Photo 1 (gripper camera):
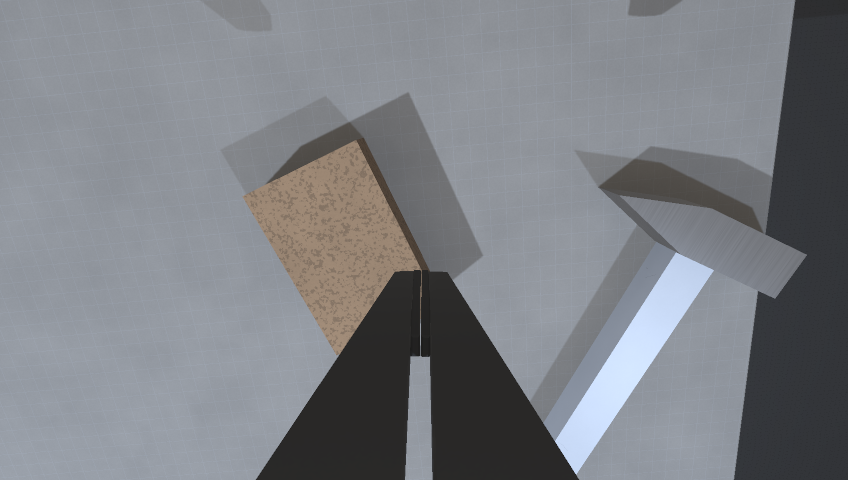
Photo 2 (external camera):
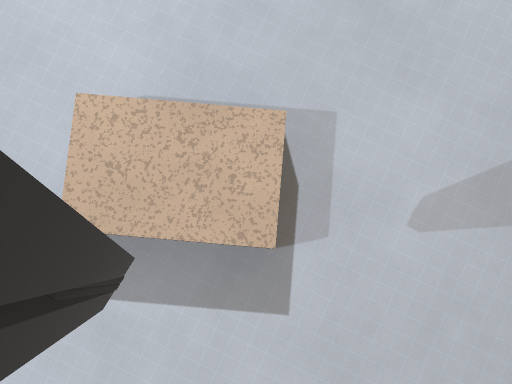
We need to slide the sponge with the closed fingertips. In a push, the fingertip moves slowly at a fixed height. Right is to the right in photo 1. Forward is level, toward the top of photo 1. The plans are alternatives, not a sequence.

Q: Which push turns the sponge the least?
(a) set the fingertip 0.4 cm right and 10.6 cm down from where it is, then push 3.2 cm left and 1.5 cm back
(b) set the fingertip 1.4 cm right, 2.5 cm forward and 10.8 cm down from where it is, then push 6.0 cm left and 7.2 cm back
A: (a)

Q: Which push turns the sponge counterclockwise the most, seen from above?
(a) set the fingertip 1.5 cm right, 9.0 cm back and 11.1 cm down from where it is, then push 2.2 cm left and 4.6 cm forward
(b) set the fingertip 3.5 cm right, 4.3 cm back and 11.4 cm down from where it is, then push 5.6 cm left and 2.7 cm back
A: (a)

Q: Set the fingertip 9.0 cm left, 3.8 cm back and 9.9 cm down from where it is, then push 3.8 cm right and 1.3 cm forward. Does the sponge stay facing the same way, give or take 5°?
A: Yes

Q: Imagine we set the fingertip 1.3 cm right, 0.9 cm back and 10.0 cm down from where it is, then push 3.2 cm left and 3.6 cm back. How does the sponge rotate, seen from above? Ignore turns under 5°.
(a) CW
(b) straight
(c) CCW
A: a

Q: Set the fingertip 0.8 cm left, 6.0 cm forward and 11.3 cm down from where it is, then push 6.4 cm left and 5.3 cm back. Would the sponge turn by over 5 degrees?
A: Yes.

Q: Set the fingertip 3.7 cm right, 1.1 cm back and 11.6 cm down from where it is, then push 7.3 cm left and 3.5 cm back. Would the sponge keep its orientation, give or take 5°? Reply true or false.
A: false

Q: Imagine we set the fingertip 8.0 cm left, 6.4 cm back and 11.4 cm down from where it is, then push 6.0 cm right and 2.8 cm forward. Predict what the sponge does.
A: It slides, and turns counterclockwise by about 40° (seen from above).

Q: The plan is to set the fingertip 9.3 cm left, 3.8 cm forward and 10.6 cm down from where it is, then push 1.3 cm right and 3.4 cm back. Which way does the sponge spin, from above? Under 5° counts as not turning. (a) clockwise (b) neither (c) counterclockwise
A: c
